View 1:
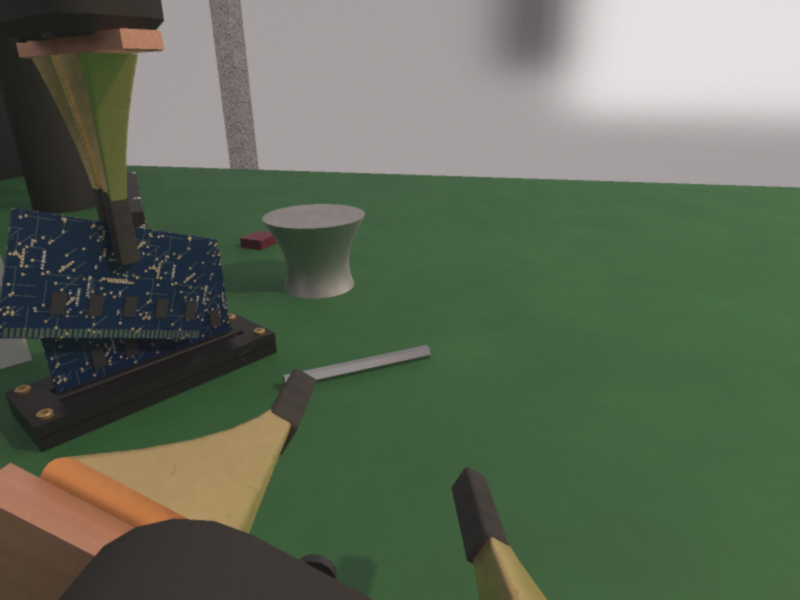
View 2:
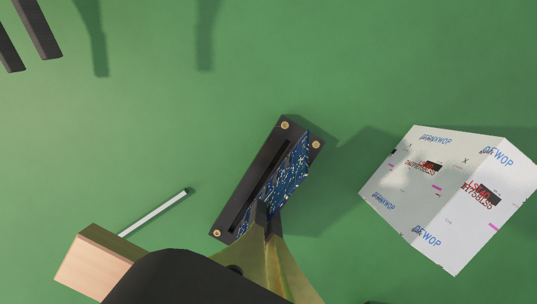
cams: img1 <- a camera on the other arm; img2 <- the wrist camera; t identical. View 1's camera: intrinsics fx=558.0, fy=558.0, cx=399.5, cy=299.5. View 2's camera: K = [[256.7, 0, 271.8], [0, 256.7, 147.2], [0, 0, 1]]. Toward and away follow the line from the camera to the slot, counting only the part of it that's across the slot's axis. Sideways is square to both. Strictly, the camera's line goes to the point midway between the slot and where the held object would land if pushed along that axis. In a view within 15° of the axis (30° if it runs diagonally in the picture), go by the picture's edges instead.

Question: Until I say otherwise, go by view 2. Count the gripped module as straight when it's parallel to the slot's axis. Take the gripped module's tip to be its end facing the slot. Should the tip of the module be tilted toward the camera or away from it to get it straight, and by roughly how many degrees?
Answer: Away from the camera, 19°
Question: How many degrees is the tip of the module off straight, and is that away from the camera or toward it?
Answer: 19°, toward the camera
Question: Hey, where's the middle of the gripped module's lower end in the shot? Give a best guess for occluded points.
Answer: (273, 175)
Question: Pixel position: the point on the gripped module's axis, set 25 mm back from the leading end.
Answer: (267, 199)
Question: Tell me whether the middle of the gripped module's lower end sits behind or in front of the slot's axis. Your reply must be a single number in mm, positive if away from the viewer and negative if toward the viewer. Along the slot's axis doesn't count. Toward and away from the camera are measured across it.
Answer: -15
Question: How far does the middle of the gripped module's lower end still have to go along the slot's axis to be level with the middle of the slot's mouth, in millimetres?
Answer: 18 mm
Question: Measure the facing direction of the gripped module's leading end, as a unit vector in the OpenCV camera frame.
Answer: [0.14, -0.47, 0.87]
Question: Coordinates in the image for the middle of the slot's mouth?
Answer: (258, 187)
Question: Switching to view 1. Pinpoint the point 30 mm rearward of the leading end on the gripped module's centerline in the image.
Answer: (121, 269)
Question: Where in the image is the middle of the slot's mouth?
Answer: (160, 361)
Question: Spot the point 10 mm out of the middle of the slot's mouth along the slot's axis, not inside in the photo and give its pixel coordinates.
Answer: (157, 342)
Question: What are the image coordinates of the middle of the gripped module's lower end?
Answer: (110, 338)
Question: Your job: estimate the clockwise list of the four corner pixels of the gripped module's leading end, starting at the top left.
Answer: (0, 337), (195, 337), (196, 338), (1, 338)
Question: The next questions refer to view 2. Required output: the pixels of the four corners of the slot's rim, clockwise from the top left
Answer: (286, 139), (291, 142), (232, 233), (228, 231)
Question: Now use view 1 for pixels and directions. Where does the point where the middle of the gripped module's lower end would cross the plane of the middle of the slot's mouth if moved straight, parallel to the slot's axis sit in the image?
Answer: (119, 375)
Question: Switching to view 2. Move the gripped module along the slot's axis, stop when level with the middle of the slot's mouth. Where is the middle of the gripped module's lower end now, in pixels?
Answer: (272, 168)
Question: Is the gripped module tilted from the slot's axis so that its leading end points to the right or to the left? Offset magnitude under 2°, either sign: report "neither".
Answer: Right
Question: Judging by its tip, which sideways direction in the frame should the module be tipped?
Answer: Left
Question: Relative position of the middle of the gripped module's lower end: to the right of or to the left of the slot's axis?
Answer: Right
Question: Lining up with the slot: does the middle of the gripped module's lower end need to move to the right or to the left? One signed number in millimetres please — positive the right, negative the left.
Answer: -11
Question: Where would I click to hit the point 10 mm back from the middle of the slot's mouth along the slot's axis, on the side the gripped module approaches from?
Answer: (258, 192)
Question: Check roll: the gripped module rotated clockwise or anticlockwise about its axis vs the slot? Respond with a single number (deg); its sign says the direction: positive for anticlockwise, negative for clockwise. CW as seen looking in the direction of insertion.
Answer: 0
